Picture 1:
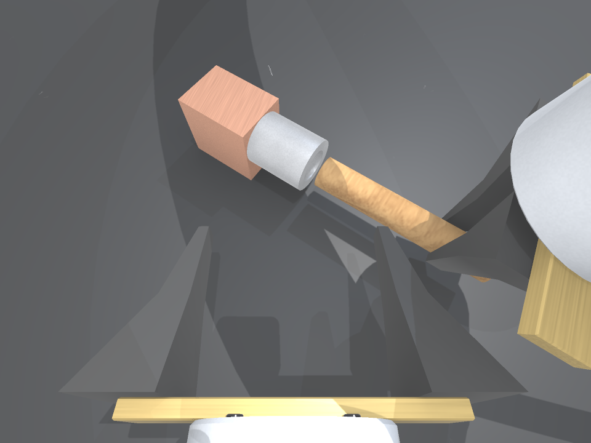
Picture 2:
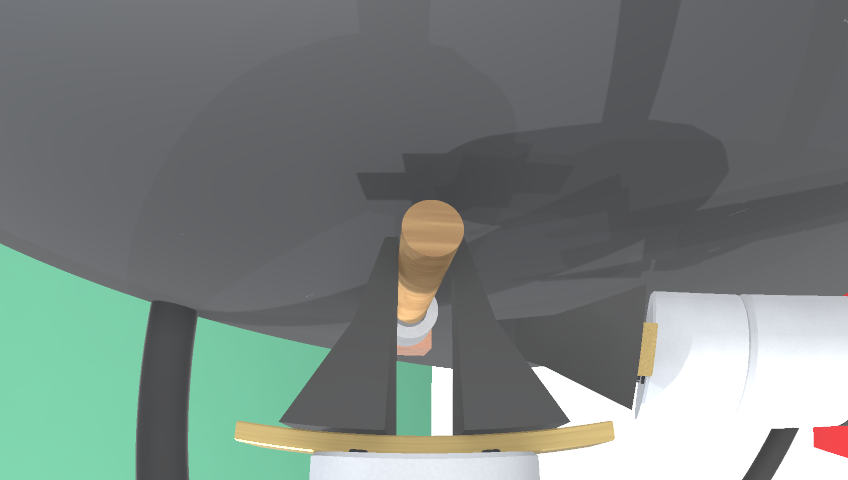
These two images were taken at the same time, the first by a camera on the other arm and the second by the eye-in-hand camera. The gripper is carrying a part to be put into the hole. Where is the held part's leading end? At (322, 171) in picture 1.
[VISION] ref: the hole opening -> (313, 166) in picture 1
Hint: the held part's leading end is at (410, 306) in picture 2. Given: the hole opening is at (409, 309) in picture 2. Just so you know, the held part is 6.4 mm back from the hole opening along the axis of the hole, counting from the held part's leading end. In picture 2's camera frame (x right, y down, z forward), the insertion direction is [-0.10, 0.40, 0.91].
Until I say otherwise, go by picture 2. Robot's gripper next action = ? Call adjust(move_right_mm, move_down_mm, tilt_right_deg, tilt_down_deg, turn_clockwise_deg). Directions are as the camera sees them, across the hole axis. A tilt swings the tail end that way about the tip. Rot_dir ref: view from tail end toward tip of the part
adjust(-0.1, -0.1, 0, 0, 0)
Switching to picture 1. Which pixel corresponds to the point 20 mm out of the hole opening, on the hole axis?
(343, 182)
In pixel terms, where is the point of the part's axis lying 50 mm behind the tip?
(400, 215)
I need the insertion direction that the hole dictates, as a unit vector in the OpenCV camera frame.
[-0.83, -0.52, 0.20]
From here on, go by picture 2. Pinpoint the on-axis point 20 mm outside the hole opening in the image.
(411, 300)
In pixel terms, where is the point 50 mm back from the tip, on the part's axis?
(417, 279)
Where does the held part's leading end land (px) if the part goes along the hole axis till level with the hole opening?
(409, 309)
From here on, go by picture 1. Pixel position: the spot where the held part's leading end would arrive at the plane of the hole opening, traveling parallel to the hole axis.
(313, 166)
